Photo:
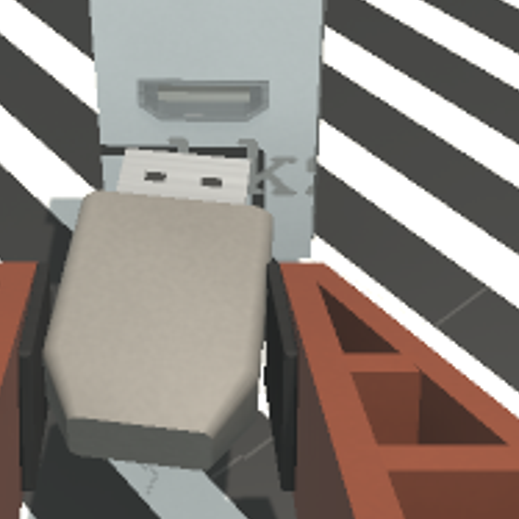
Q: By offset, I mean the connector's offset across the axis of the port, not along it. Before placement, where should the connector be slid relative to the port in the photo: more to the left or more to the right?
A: It should be slid more to the right.
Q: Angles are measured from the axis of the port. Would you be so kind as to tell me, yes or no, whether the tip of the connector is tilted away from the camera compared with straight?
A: No
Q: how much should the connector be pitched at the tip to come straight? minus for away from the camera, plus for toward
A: -3°
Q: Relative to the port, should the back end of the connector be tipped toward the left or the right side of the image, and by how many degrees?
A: Toward the right side, 4 degrees
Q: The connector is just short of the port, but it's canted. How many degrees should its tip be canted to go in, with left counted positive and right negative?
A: +4°
